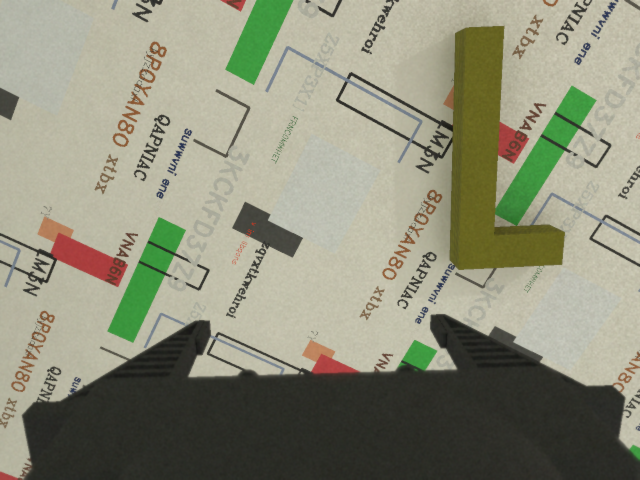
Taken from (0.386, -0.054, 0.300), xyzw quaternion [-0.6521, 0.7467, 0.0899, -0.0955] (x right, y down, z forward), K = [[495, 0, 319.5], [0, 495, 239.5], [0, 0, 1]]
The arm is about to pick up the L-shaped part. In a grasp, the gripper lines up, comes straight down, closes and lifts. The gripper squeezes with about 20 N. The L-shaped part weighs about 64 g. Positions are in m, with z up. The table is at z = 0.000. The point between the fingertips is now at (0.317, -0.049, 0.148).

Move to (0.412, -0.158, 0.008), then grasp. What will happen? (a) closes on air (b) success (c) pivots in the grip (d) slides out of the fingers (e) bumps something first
b

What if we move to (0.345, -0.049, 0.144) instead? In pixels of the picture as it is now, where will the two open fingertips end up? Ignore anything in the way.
(196, 241) and (420, 236)

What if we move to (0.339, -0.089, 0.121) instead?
(319, 227) and (514, 223)

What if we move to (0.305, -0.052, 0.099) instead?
(245, 303) and (413, 298)

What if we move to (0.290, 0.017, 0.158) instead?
(20, 440) and (244, 434)

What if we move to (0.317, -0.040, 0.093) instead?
(214, 276) and (381, 272)

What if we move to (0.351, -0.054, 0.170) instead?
(190, 243) and (460, 237)

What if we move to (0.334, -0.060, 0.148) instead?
(235, 274) and (460, 269)

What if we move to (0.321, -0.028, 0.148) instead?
(145, 322) and (366, 316)
